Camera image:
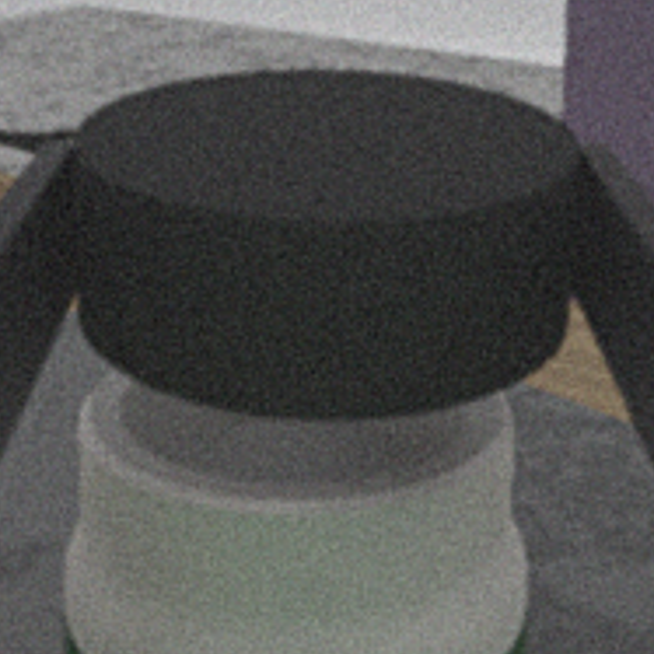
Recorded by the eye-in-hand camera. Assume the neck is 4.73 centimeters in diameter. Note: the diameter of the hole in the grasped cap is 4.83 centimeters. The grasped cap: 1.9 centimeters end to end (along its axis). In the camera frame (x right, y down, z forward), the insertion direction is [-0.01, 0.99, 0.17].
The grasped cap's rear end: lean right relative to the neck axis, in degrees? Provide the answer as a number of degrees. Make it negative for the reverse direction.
0.6
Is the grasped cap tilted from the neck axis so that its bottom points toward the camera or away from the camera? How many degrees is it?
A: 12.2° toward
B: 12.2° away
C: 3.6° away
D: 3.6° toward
C
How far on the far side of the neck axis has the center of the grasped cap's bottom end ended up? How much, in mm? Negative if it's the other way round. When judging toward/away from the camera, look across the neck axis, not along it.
-3.5
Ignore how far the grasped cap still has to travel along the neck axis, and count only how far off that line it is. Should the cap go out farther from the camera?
Yes
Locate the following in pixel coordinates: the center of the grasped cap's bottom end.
(323,303)
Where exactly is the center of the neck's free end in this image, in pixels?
(296,400)
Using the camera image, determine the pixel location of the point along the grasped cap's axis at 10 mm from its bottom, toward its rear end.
(325,215)
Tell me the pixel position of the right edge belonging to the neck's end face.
(502,401)
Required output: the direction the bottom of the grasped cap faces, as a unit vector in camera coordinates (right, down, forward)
[-0.02, 0.97, 0.23]
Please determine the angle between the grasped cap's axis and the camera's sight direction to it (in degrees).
66.2
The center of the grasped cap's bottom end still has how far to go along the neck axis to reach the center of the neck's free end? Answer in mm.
12.5 mm
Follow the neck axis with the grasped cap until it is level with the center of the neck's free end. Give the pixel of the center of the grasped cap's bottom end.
(322,414)
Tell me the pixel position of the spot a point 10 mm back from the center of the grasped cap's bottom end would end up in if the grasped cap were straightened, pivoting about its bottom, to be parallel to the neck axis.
(324,213)
